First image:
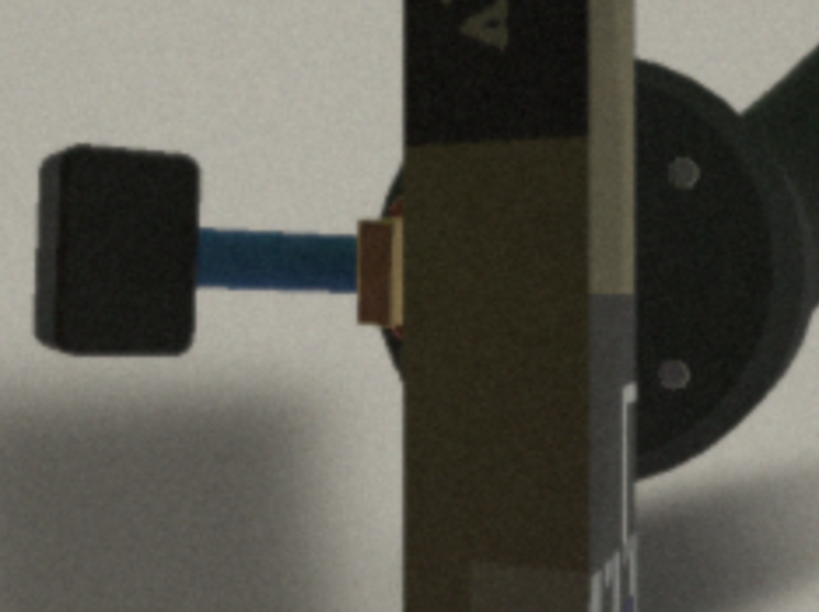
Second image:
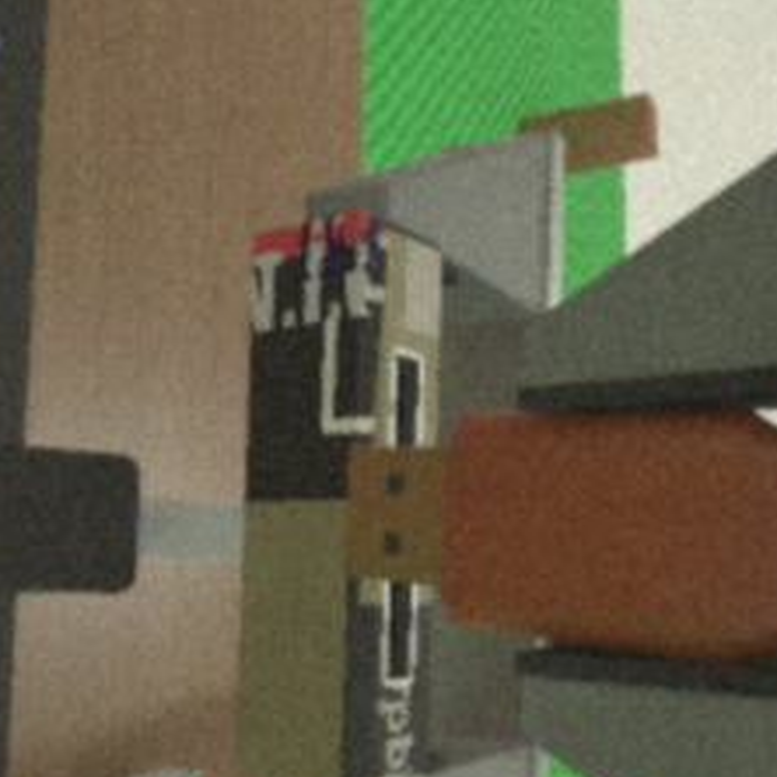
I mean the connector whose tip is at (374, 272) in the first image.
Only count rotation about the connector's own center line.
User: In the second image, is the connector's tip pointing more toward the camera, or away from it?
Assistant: away
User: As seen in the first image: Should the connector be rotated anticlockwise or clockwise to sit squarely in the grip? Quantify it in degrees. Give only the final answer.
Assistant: 0°
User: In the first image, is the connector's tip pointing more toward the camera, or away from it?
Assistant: toward
